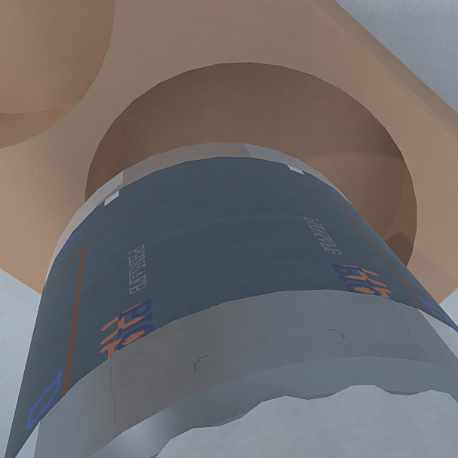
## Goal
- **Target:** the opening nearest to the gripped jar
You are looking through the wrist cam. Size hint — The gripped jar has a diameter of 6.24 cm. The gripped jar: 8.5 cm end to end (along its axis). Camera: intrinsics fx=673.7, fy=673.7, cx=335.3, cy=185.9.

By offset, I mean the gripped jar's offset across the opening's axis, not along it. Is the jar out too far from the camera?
Yes
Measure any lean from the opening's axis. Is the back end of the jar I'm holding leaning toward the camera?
Yes.
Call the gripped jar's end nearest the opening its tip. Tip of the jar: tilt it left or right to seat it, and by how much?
Right by 14.0°
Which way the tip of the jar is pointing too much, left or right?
It points too much to the left.
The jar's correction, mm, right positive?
4 mm
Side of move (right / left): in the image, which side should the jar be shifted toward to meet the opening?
Right
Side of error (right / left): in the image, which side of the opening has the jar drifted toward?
Left
